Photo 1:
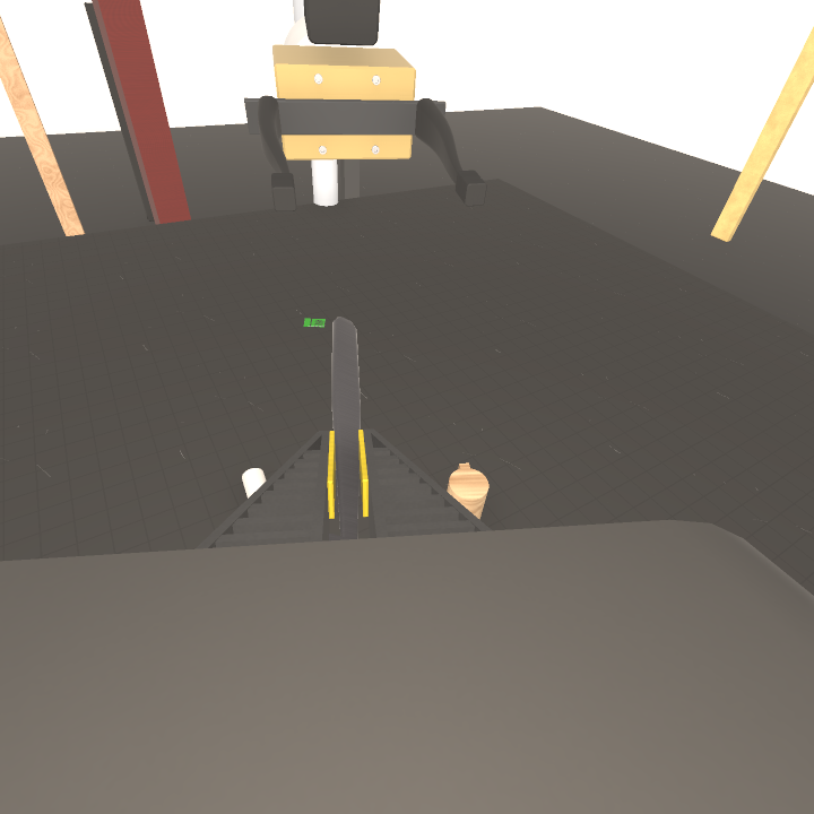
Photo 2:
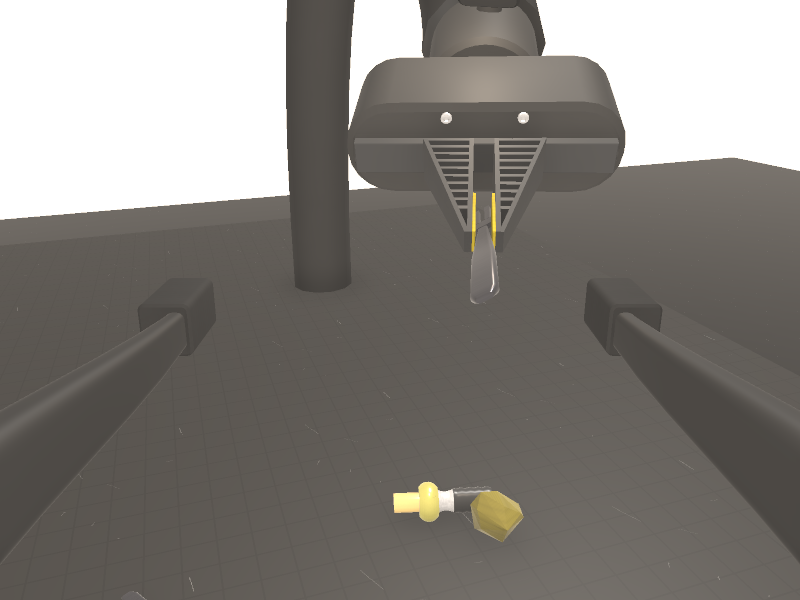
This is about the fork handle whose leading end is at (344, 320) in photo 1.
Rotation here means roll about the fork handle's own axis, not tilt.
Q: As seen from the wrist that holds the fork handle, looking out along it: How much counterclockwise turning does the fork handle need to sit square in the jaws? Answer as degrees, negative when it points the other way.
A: 29
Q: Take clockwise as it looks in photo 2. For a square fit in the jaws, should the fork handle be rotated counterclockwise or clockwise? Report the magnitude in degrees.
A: clockwise, 29°
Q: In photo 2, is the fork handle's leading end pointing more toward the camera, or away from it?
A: toward
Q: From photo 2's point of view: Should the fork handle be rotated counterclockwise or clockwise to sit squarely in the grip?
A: clockwise
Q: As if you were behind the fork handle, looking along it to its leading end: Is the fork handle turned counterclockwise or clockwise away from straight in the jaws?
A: clockwise
